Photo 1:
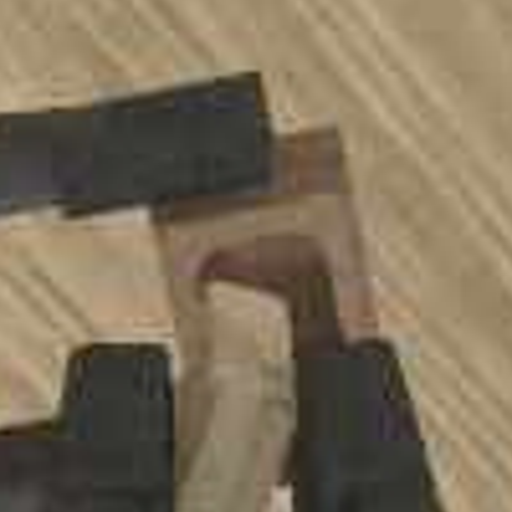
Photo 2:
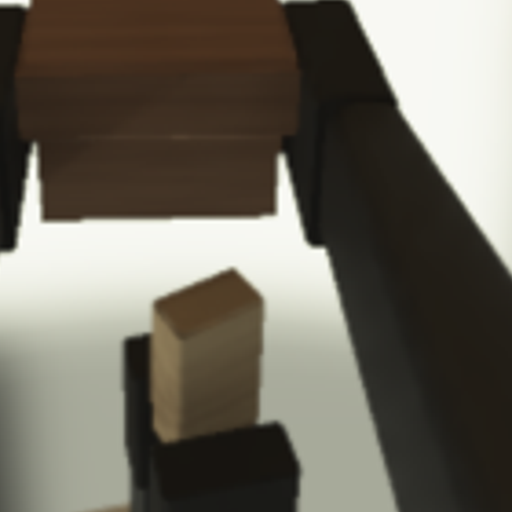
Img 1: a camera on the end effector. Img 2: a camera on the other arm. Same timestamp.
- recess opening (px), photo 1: (272,322)
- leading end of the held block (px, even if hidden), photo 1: (229,346)
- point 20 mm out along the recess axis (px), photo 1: (281,395)
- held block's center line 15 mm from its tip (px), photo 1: (232,410)
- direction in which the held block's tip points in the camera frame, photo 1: [-0.01, -0.42, 0.91]
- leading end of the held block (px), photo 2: (208,298)
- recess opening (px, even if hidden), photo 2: (156,165)
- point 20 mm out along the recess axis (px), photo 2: (157,276)
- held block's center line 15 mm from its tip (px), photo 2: (206,374)
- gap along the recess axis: 20.2 mm
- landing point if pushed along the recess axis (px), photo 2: (211,184)
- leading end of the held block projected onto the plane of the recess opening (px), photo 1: (225,277)
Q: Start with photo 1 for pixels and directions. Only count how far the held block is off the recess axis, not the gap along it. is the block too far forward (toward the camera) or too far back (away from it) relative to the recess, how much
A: too far forward, 6.5 mm
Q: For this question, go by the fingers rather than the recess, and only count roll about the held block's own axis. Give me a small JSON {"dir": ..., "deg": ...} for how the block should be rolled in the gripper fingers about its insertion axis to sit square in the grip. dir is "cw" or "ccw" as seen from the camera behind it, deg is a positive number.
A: {"dir": "ccw", "deg": 17.3}
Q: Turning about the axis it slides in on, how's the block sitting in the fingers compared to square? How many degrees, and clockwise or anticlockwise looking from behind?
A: 17.3 degrees clockwise
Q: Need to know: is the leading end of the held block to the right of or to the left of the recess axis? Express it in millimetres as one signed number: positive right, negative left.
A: -5.2
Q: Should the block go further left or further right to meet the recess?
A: right
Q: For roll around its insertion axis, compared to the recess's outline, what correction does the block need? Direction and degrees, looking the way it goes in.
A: Counterclockwise 28.5°
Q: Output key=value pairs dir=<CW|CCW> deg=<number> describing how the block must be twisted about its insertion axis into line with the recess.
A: dir=CCW deg=28.5
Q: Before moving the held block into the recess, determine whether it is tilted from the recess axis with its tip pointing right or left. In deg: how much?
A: 0.0°
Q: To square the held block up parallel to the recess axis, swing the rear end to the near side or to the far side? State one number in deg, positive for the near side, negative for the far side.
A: 0.0
